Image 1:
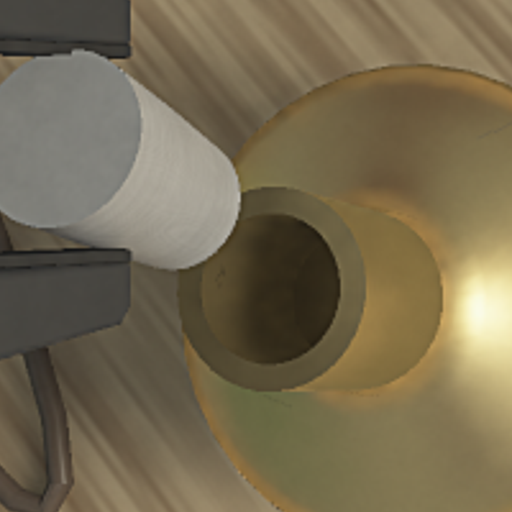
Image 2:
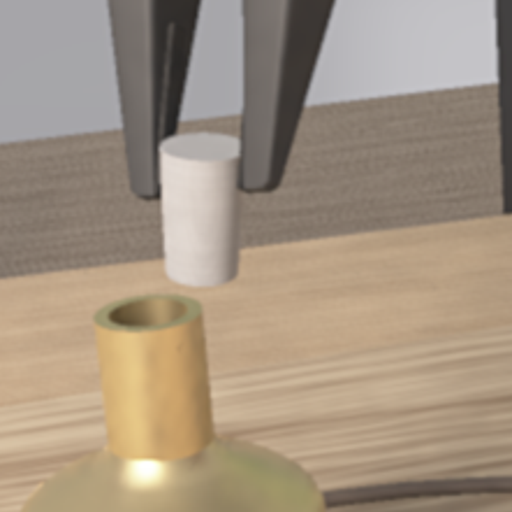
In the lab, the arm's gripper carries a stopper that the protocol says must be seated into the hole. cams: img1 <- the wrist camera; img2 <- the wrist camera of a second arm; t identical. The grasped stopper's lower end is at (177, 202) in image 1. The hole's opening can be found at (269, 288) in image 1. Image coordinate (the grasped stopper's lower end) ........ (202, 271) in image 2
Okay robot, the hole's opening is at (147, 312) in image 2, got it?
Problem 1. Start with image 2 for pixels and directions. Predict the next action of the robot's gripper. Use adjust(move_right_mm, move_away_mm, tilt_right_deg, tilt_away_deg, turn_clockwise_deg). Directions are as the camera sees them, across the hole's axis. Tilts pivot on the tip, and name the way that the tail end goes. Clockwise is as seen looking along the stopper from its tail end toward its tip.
adjust(-10.2, -1.8, -6, 5, 0)
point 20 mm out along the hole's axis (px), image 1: (174, 276)
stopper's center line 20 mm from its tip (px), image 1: (75, 147)
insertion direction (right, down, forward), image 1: [0.34, 0.12, 0.93]
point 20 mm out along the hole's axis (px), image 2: (136, 202)
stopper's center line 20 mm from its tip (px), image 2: (203, 163)
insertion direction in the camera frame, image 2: [0.11, 0.95, 0.28]
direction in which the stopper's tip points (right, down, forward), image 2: [0.01, 0.93, 0.37]
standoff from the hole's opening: 6 mm
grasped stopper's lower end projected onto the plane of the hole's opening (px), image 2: (205, 303)
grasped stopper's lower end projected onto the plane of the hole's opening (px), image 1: (204, 208)
